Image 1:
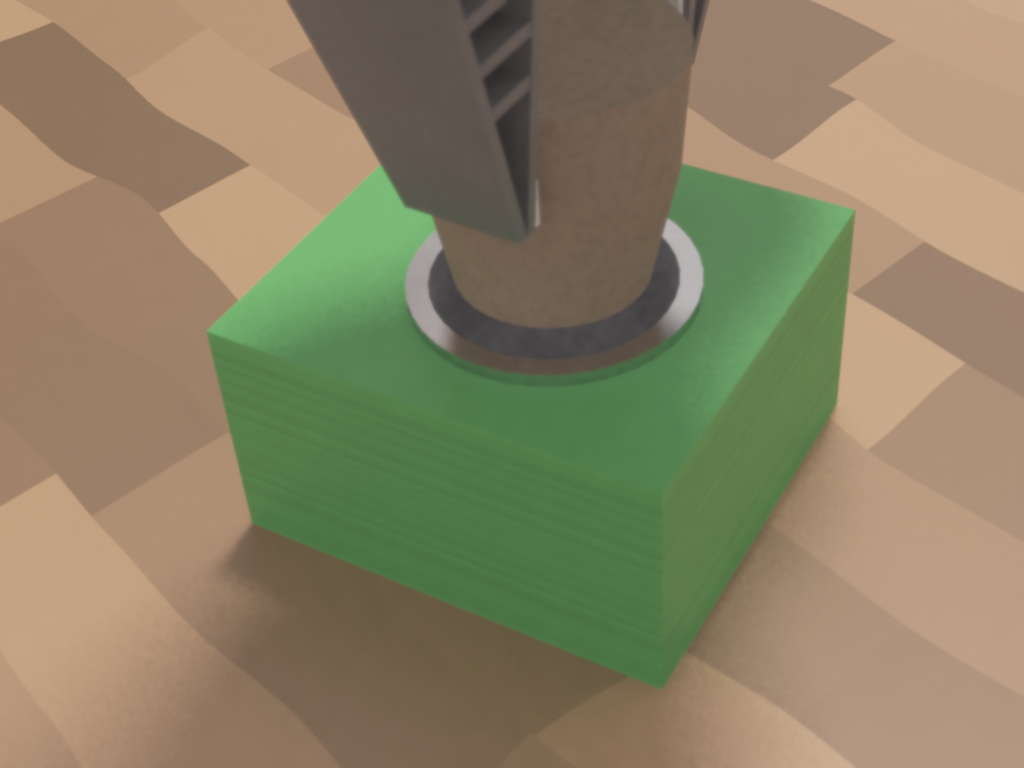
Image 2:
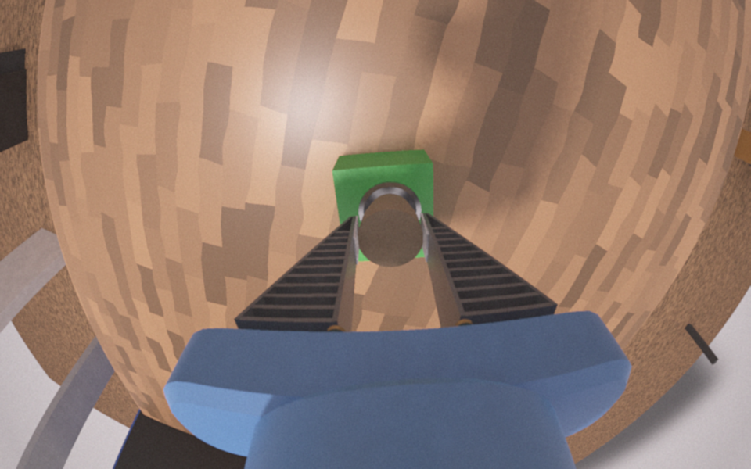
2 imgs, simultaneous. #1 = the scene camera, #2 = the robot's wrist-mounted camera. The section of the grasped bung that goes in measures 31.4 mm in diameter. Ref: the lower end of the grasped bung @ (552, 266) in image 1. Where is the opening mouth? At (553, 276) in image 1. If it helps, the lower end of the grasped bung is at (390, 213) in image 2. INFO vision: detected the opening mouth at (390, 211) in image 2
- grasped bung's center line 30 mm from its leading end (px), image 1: (545, 51)
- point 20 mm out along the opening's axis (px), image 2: (391, 227)
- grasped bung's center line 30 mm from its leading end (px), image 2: (390, 238)
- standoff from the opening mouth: 1.5 mm
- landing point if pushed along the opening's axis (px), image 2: (390, 212)
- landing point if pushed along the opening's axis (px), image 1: (553, 275)

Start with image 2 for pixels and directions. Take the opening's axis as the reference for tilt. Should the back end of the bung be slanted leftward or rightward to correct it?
It should be slanted rightward.

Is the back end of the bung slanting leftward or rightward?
It slants leftward.

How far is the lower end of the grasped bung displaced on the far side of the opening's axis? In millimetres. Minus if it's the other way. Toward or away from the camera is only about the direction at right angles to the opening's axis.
0.1
